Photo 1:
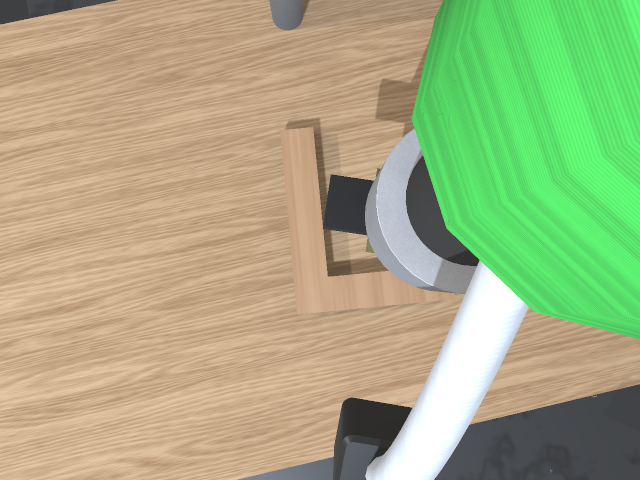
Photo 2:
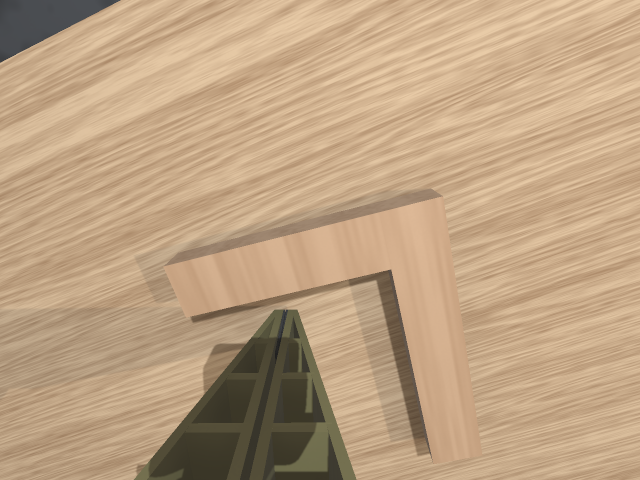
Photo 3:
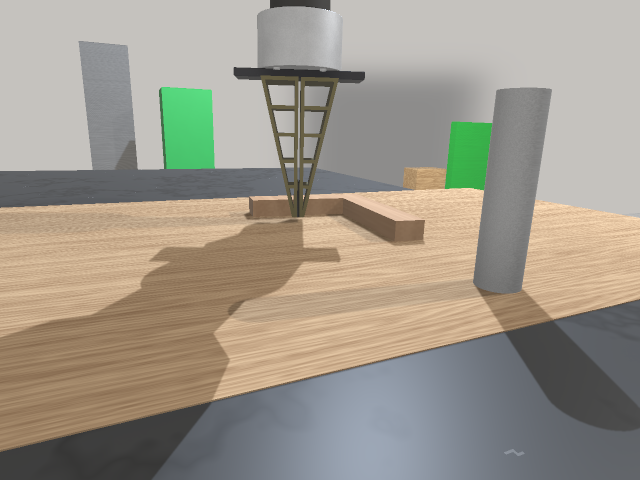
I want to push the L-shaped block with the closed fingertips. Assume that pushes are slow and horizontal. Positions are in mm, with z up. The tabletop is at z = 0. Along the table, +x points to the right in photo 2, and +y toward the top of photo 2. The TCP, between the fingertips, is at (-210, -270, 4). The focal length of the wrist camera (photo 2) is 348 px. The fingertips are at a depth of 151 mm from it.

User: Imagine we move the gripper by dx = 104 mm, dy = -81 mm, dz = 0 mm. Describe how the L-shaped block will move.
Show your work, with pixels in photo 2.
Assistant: The push goes from (286, 327) to (495, 466).
In photo 2, it goes mostly right.
The center of mass is at (374, 309). Projected to the push's height, it's at (373, 305).
The push's line passes below the center of mass.
Pushing right, below the center of mass, turns it counterclockwise.
Answer: It slides, and turns counterclockwise by about 15° (seen from above).
